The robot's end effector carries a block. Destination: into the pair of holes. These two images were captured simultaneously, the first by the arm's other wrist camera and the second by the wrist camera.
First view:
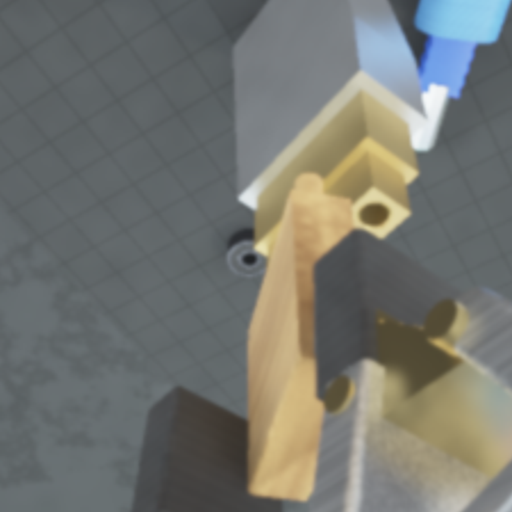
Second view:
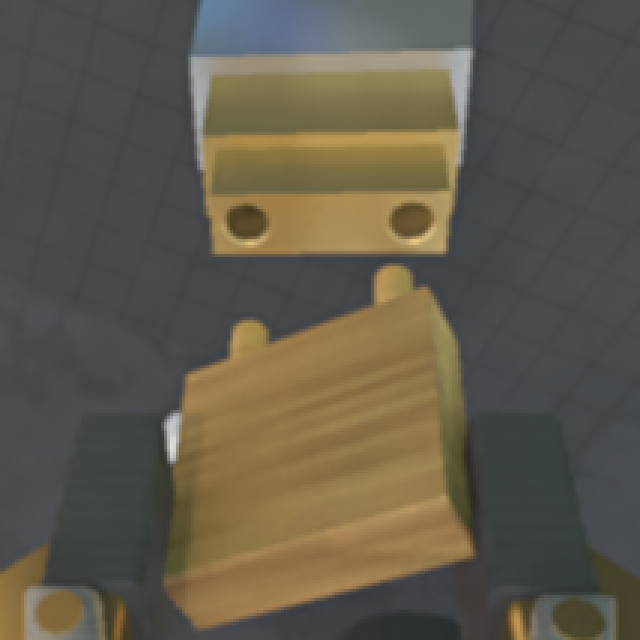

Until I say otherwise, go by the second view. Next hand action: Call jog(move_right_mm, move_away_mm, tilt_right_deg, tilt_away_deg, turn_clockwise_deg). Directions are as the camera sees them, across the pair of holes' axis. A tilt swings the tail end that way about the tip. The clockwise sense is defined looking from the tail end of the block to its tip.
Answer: jog(1.1, -11.3, 1, 1, 26)
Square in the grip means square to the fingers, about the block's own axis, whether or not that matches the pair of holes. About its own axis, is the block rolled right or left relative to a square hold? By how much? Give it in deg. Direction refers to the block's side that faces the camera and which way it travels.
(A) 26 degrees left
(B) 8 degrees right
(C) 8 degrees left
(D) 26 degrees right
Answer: A
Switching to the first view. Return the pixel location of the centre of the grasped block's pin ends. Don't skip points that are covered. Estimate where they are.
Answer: [293, 229]
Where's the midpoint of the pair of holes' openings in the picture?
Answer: [335, 251]
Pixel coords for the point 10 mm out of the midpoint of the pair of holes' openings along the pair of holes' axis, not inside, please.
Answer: [337, 286]
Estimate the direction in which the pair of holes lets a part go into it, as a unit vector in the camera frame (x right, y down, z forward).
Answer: [0.05, -0.70, 0.71]
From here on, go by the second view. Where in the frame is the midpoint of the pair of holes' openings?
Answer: [328, 224]
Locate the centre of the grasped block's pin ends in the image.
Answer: [320, 305]
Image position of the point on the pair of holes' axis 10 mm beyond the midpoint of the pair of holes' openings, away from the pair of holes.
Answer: [328, 269]
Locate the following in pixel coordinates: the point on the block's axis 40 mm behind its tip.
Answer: [313, 526]
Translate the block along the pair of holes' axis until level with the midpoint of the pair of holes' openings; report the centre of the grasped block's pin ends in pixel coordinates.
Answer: [320, 291]
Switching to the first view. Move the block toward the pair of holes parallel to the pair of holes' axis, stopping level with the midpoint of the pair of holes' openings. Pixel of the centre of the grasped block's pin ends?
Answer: [293, 218]
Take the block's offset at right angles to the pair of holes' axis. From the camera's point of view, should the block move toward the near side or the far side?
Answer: Toward the far side.
